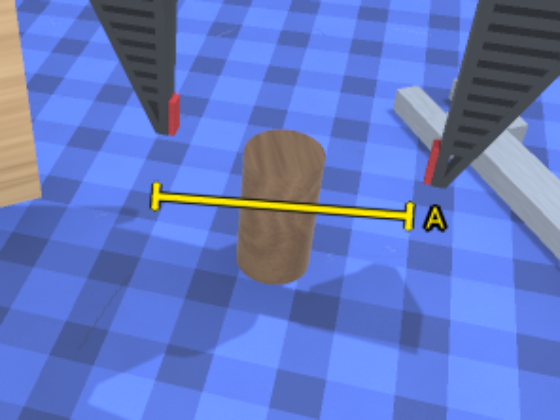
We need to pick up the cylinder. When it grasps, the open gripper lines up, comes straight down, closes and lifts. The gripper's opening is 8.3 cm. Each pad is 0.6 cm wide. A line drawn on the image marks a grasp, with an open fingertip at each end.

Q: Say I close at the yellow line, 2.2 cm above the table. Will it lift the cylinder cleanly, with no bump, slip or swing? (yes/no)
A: yes
